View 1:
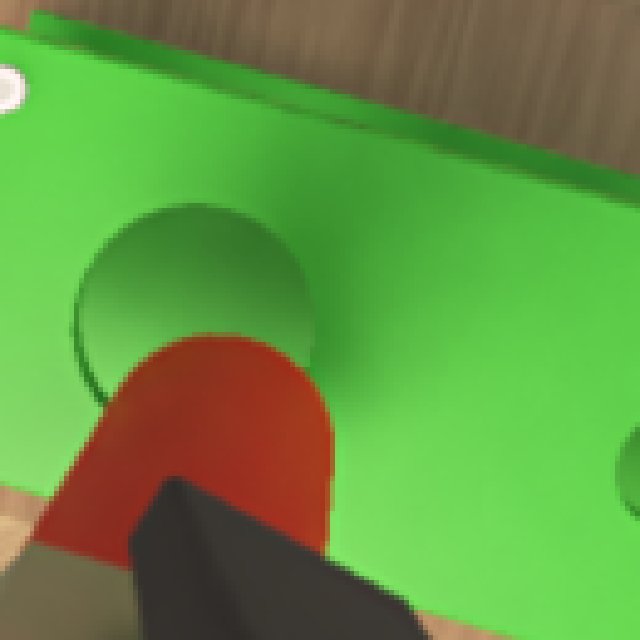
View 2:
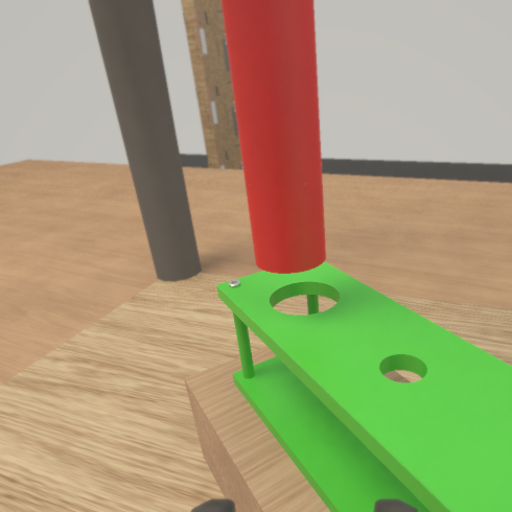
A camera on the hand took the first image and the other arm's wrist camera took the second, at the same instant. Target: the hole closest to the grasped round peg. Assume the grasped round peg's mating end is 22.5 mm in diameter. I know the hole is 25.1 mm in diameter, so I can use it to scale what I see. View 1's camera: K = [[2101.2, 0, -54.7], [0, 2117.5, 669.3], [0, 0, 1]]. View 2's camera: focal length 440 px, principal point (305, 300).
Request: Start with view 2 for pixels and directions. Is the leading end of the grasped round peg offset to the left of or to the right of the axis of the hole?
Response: left

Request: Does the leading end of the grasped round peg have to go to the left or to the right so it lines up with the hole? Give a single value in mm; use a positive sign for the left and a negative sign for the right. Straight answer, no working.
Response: -4

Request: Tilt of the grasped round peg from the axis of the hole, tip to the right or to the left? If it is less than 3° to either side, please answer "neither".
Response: neither

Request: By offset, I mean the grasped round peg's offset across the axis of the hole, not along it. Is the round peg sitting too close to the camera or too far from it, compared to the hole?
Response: Too close

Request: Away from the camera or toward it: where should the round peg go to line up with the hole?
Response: Away from it
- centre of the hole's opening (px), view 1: (192, 328)
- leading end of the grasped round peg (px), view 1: (216, 451)
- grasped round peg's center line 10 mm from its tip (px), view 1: (208, 475)
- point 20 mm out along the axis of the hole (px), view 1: (176, 363)
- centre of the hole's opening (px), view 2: (304, 297)
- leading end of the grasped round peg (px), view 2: (290, 258)
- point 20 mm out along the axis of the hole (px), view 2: (300, 244)
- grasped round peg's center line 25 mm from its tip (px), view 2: (283, 179)
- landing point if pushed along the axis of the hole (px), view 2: (295, 310)
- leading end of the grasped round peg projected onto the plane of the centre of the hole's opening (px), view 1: (228, 412)

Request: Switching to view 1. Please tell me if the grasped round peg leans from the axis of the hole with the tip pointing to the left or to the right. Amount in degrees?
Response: 0.0°
